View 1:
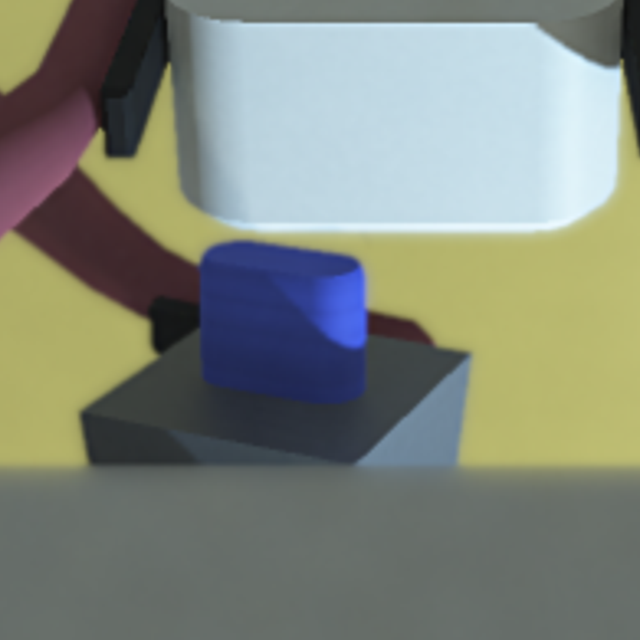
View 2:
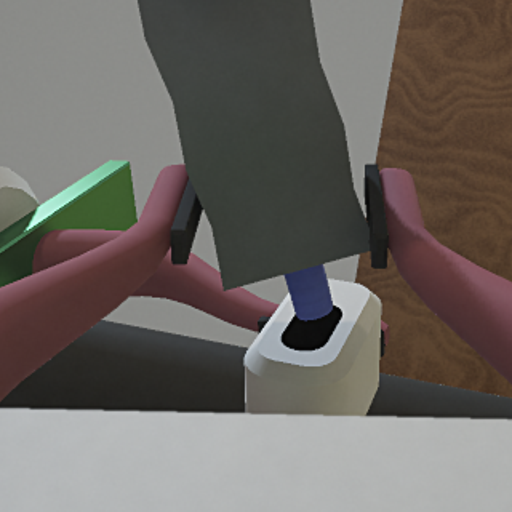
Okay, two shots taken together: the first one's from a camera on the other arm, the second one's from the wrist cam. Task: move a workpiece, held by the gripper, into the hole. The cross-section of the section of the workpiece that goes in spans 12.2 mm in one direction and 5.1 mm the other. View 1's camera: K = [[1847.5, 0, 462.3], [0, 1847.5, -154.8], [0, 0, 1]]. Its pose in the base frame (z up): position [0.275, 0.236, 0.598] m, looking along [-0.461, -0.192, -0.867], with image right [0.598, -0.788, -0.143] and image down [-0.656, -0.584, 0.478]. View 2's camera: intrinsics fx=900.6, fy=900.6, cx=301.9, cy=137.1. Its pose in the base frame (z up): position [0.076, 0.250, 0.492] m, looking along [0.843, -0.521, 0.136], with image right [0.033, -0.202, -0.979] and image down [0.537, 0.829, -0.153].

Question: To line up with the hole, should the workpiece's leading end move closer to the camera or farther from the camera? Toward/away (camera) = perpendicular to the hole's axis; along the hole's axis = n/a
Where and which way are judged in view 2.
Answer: Farther

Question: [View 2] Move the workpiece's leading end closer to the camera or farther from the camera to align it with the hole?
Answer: Farther

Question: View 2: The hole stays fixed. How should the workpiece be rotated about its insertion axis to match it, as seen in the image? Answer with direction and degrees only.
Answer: clockwise 23 degrees

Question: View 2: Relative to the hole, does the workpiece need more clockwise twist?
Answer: Yes.

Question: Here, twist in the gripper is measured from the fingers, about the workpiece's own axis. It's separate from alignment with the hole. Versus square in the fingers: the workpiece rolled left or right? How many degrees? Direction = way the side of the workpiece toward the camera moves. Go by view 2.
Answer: Right, 4°

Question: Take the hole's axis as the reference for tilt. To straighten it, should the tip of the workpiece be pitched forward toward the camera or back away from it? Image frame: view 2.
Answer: The tip should be pitched back away from the camera.

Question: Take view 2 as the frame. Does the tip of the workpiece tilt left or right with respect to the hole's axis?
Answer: Right
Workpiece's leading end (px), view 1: (281, 257)
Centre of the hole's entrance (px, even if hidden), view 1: (366, 180)
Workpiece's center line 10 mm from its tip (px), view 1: (283, 396)
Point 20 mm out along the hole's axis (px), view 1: (372, 420)
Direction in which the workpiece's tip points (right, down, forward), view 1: [0.00, -0.99, -0.12]
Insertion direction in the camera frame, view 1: [0.00, -0.92, -0.39]
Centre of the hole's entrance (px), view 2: (312, 325)
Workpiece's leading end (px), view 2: (313, 301)
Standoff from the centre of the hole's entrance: 0.8 cm
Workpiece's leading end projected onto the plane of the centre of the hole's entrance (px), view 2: (312, 350)
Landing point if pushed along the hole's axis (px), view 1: (277, 162)

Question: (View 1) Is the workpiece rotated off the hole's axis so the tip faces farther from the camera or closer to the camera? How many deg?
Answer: Farther, 16°

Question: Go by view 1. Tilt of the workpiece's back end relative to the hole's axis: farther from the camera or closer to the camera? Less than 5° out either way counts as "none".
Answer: Closer
